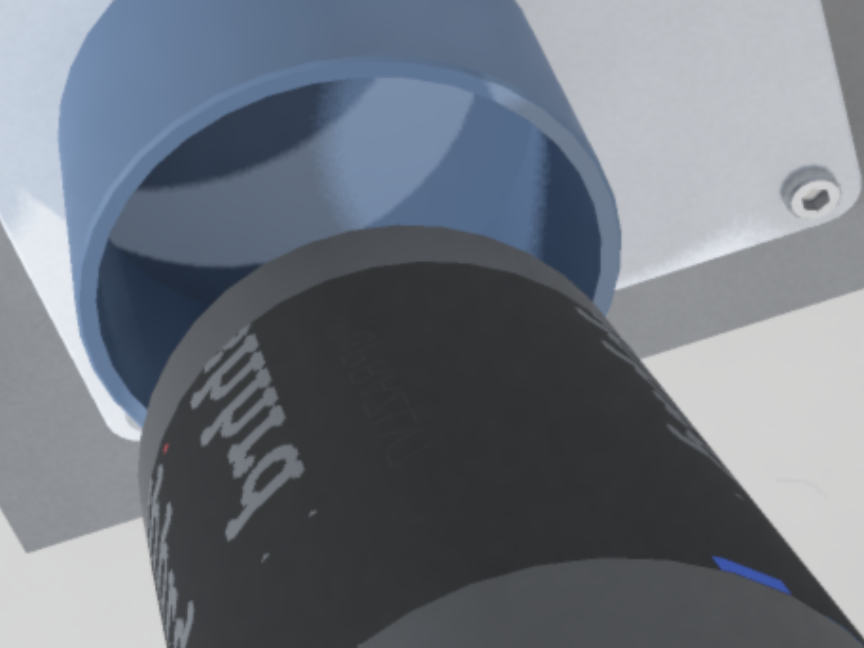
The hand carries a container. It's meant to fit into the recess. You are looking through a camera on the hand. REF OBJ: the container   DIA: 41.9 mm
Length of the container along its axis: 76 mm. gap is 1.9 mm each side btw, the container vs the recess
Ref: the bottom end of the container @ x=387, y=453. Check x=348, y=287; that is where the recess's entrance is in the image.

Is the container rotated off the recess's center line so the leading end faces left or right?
Left
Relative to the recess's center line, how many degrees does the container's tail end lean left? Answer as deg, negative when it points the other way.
-5
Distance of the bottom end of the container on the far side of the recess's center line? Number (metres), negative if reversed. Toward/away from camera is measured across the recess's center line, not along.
0.0019
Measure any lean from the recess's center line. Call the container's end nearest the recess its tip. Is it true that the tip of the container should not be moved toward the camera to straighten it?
No
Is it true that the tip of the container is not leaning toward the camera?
Yes
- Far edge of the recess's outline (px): x=398, y=462
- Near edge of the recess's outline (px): x=291, y=89
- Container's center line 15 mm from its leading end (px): x=432, y=549
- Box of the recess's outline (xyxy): [96, 77, 599, 471]
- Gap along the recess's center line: 0.0188 m
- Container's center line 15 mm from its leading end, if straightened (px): x=428, y=596
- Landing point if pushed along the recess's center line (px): x=345, y=304
